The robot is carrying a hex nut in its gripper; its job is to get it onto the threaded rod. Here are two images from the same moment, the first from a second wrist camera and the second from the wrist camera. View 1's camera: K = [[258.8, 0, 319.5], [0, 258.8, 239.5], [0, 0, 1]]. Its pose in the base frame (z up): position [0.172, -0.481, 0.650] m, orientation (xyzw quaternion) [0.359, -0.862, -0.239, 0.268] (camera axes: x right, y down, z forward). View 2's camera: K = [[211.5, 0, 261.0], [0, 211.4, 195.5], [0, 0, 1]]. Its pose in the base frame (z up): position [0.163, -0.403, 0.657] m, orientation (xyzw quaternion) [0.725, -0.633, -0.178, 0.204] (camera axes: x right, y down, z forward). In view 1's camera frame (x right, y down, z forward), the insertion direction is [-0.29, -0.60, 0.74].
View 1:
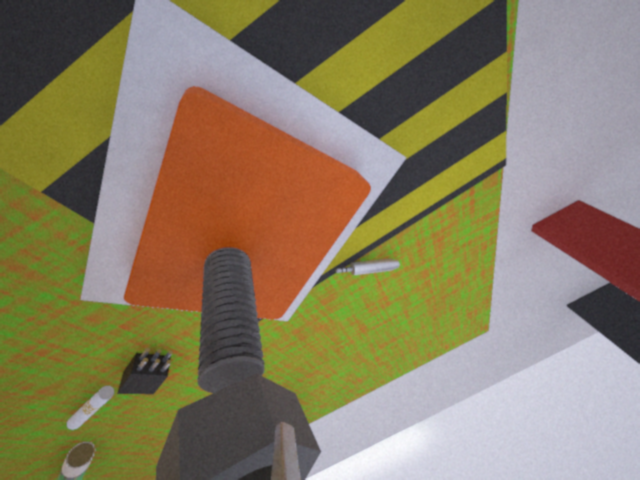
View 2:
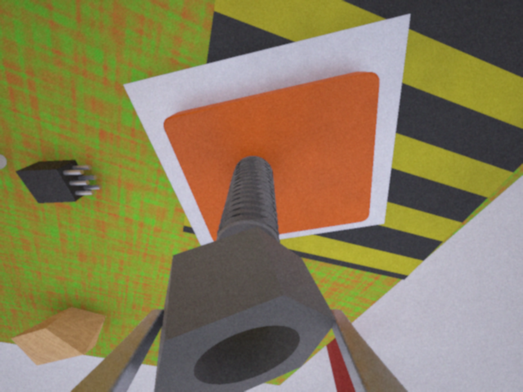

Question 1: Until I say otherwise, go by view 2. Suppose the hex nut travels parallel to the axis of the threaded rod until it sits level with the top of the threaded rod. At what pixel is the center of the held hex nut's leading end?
x=239, y=249

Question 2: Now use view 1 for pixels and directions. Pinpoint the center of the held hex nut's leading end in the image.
x=232, y=425

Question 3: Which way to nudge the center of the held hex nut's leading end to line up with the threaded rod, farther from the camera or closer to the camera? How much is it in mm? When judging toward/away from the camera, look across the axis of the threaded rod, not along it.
3 mm closer

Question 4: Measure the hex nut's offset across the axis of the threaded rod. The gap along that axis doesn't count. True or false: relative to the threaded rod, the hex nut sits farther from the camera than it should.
True

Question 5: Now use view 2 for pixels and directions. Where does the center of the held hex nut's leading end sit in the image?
x=235, y=282

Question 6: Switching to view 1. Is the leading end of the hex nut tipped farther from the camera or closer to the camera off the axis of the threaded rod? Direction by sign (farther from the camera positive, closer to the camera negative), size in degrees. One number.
12.8

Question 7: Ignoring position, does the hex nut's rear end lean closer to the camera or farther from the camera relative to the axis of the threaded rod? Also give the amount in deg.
12.8° closer

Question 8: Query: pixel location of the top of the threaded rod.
x=232, y=378

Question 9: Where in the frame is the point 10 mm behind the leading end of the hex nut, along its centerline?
x=239, y=457

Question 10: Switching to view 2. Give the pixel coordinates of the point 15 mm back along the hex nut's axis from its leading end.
x=245, y=332

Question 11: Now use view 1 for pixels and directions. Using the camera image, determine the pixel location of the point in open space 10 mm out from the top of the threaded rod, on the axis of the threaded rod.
x=233, y=408

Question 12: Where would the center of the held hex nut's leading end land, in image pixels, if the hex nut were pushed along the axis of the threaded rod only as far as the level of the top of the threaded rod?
x=231, y=382

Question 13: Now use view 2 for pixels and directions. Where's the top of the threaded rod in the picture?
x=247, y=246

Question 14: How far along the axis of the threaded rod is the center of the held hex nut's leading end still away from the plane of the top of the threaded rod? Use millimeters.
14 mm

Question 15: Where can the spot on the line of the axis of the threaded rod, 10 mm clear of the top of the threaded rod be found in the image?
x=245, y=269

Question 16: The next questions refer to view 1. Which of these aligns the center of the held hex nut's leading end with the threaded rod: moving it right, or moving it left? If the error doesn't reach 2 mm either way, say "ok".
ok

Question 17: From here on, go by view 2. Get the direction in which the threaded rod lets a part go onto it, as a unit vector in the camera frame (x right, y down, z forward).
[0.00, -0.52, 0.85]

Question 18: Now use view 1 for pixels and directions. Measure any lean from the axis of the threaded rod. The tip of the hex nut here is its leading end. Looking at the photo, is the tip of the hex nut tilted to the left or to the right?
To the left.

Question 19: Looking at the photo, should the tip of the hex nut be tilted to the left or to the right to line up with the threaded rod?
To the right.

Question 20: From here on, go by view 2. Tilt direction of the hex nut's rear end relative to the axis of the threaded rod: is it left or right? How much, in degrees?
15.4° right

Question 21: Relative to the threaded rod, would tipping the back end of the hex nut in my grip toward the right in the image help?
No
